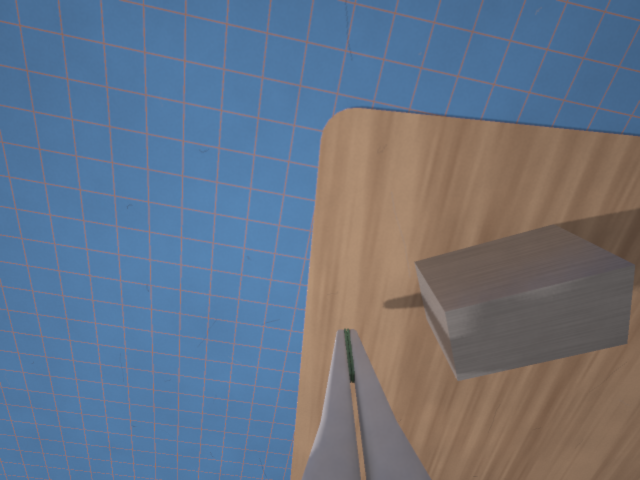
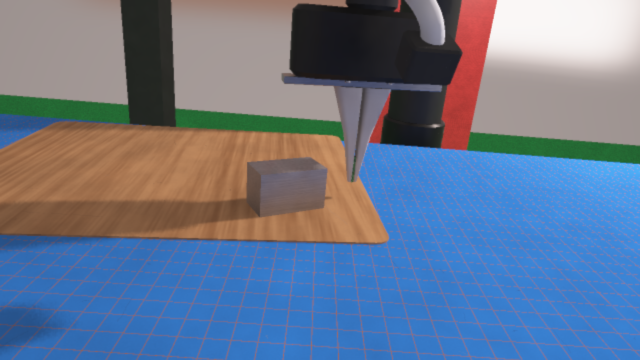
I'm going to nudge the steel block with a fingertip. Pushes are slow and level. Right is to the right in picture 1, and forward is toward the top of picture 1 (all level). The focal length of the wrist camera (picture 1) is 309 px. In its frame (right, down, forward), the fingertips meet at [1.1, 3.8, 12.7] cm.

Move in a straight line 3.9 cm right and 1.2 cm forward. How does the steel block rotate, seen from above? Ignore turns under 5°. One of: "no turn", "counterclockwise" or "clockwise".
no turn

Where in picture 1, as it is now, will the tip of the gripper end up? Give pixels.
[445, 308]

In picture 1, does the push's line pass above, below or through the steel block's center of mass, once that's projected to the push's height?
Through it
